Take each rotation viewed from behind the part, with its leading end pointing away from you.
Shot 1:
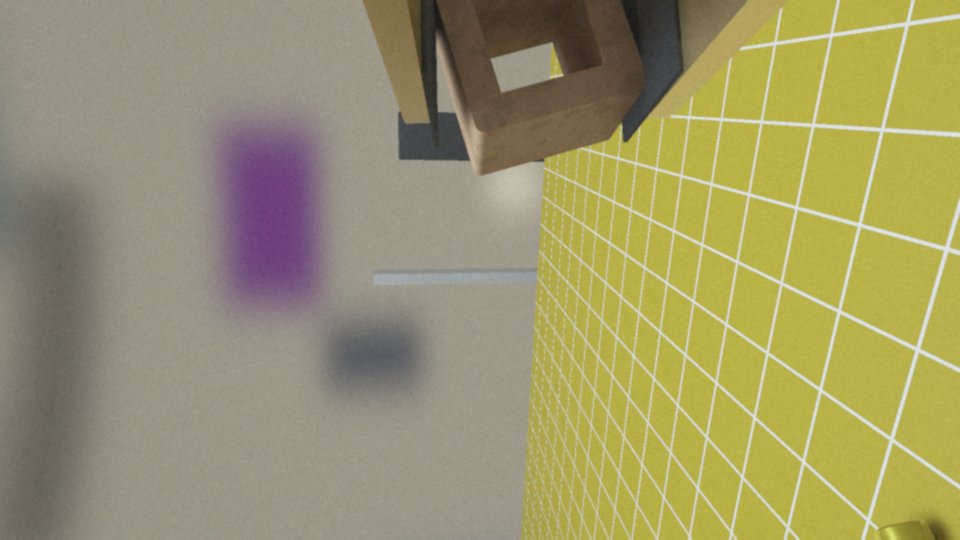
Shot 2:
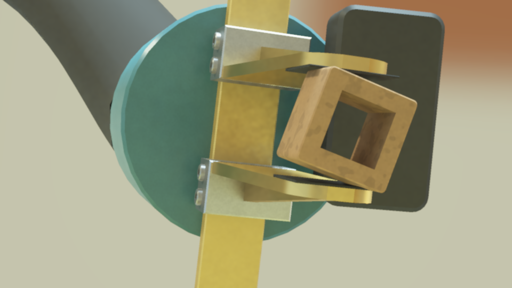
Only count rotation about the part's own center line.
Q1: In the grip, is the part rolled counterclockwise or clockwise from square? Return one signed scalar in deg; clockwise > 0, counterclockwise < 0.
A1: -15

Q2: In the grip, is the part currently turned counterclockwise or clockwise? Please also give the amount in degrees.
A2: counterclockwise, 15 deg
